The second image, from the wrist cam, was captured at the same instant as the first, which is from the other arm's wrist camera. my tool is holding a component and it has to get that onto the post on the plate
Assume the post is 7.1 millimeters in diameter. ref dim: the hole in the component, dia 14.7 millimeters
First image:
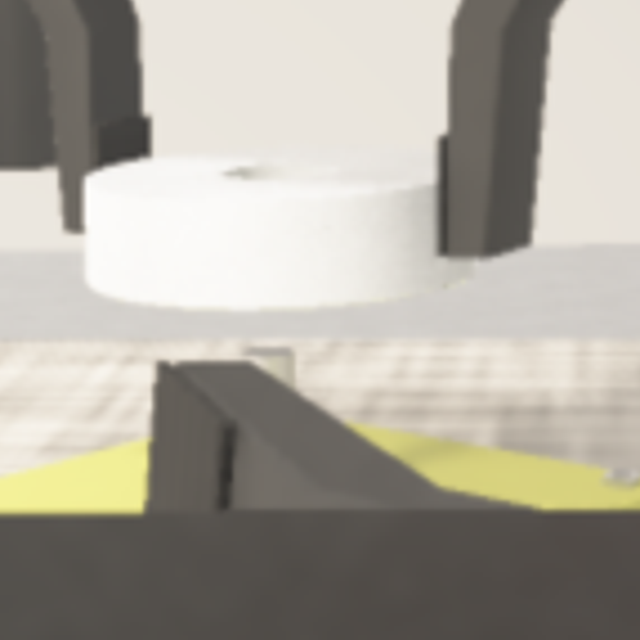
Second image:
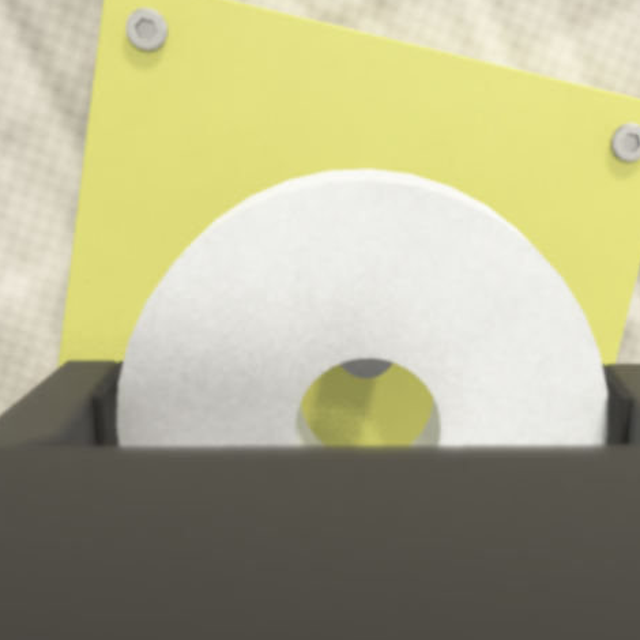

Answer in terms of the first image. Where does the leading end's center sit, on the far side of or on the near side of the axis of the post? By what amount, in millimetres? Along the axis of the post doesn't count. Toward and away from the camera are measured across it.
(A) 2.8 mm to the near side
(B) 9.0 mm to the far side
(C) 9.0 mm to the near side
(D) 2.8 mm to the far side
D
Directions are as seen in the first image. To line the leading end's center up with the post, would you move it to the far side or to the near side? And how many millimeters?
near side, 2.8 mm
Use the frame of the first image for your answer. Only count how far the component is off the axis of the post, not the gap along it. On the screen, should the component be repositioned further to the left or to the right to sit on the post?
It should be repositioned further to the left.
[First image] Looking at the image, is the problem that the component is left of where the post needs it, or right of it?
It's right of it.
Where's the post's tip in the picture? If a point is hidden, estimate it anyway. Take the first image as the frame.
[267, 351]
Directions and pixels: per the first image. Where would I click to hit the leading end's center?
[280, 273]
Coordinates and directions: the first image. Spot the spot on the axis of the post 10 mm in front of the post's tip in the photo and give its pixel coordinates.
[266, 274]
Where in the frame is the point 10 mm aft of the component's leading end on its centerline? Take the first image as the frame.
[279, 195]
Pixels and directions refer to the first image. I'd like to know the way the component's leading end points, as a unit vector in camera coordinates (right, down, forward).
[0.06, 0.96, 0.28]
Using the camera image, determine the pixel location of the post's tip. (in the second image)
[366, 349]
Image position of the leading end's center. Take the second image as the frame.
[367, 396]
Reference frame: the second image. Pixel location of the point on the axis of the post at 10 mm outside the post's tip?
[367, 368]
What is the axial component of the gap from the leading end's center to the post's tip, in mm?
9.6 mm
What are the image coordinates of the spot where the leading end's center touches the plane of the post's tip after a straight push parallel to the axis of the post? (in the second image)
[366, 376]
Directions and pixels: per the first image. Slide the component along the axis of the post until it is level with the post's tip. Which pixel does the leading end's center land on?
[280, 346]
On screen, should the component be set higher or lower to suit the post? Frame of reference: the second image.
higher
